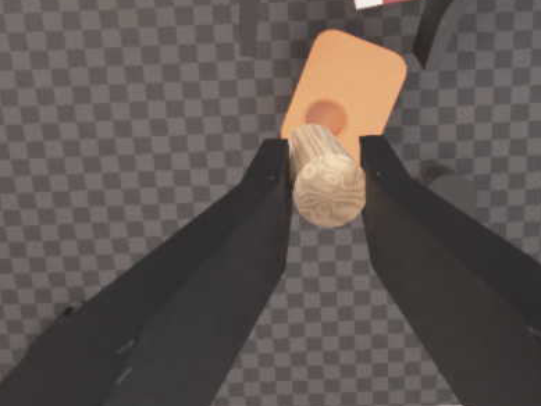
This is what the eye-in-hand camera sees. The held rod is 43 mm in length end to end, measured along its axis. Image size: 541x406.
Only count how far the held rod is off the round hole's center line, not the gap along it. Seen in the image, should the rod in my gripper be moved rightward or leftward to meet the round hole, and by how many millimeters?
Rightward, 5.8 mm
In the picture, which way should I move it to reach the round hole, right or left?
right
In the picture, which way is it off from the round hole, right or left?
left
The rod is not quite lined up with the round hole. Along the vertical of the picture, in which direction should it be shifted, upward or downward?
Downward
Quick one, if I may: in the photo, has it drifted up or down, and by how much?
Up, 8.7 mm
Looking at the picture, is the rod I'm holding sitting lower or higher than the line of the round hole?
higher
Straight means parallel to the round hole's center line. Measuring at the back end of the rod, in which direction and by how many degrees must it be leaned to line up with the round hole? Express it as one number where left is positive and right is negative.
+8°
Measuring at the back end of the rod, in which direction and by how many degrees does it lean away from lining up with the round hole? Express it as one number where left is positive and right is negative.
-8°
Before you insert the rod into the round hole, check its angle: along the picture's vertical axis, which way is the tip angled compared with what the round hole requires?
Down
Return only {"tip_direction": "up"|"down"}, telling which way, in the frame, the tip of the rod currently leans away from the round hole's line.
{"tip_direction": "down"}
